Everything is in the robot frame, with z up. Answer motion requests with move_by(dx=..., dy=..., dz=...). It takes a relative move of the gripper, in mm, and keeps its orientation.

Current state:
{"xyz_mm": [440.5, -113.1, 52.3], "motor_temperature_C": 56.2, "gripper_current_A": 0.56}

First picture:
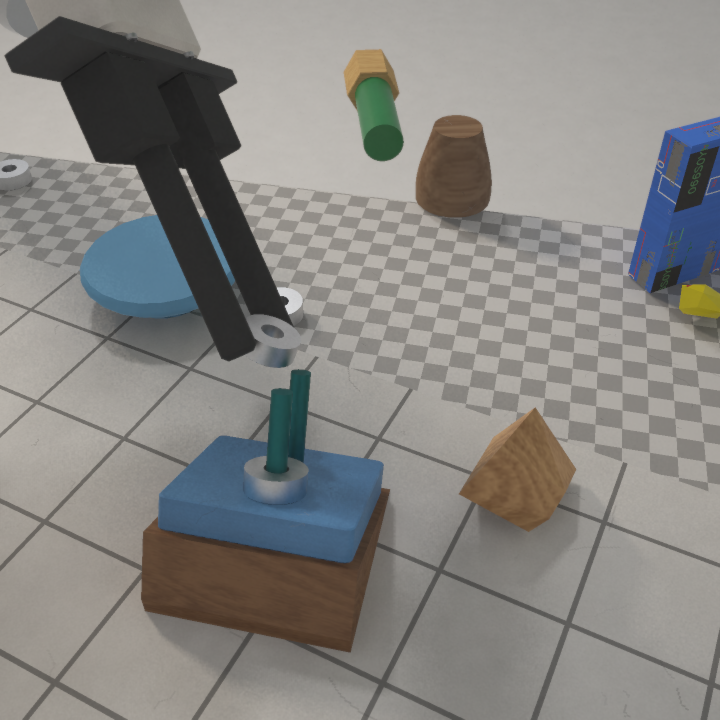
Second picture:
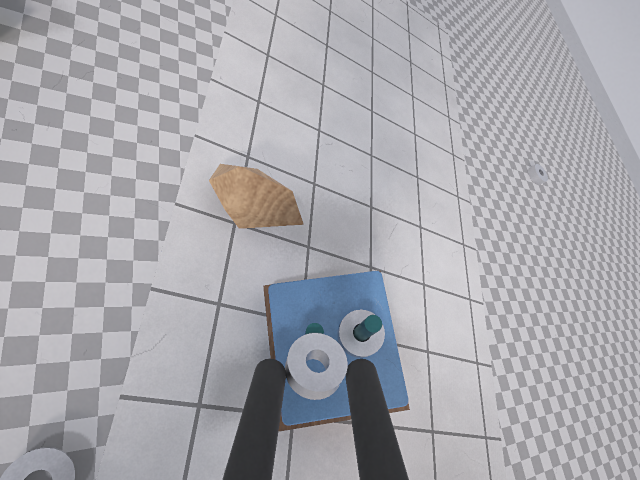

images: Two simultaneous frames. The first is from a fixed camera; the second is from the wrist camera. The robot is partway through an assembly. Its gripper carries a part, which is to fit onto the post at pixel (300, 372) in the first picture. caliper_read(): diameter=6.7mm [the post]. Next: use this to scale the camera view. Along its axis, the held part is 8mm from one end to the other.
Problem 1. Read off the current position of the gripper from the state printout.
[440.5, -113.1, 52.3]
